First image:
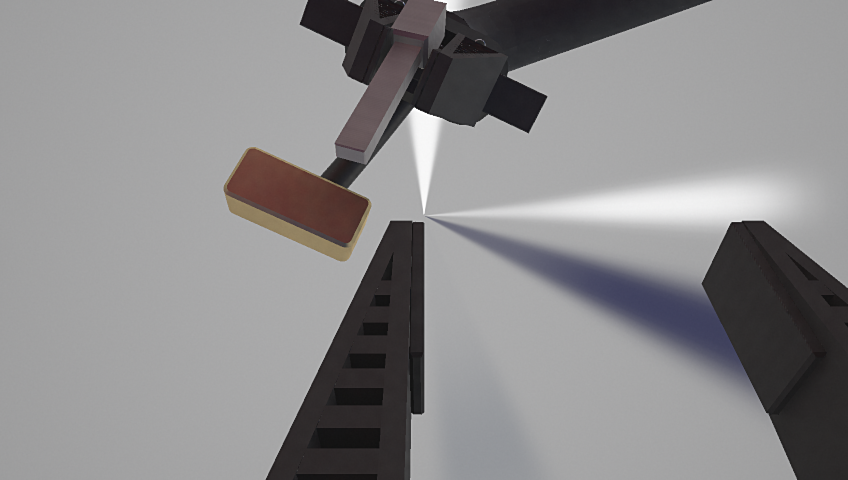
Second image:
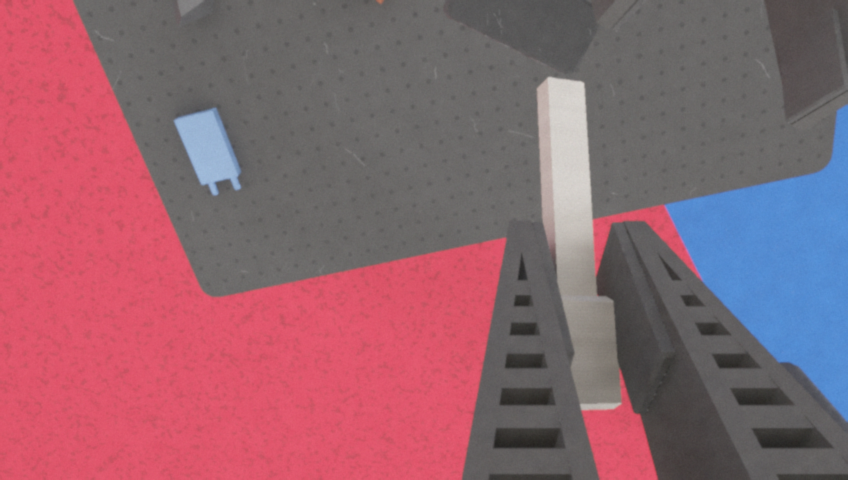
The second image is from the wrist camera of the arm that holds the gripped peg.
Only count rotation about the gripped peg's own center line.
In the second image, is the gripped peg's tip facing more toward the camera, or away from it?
Away
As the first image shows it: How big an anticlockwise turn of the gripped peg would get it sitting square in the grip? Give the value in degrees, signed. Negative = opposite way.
-15.1
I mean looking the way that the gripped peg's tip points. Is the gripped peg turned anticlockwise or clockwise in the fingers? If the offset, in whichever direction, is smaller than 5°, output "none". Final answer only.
Clockwise
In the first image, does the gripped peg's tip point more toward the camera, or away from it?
Toward
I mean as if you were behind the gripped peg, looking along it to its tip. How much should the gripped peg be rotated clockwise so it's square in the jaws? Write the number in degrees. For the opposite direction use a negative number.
-15.1
